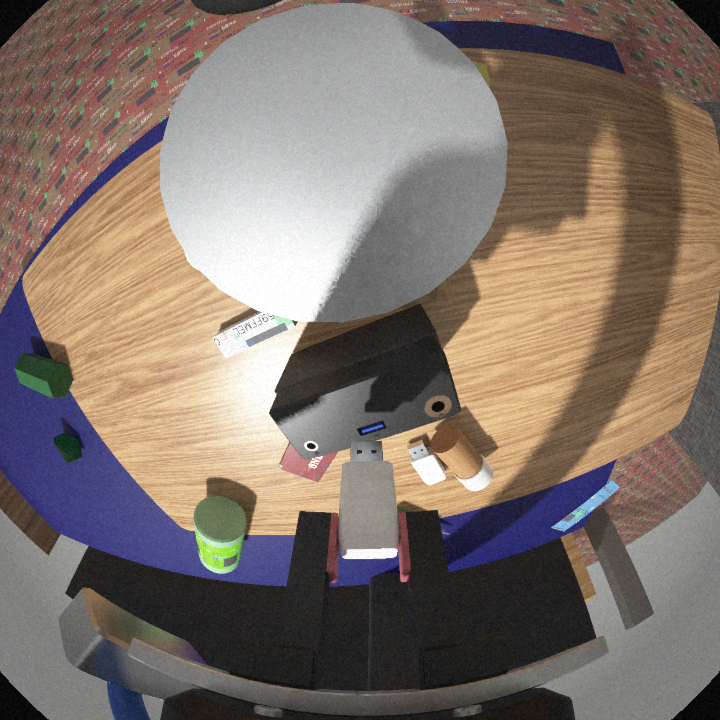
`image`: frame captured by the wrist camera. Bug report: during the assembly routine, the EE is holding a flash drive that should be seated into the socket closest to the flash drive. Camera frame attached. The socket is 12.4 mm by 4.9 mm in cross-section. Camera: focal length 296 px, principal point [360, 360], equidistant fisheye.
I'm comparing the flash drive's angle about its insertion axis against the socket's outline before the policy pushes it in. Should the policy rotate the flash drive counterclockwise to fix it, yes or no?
Yes.

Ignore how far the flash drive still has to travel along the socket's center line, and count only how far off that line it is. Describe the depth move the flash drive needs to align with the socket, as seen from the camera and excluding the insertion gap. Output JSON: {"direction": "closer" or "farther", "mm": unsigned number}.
{"direction": "farther", "mm": 3}

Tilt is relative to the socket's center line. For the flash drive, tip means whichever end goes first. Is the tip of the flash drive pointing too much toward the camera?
Yes

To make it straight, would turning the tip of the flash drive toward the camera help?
No

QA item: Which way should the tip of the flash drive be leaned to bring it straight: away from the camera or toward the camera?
The tip should be leaned 2° away from the camera.

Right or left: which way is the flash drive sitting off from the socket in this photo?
left
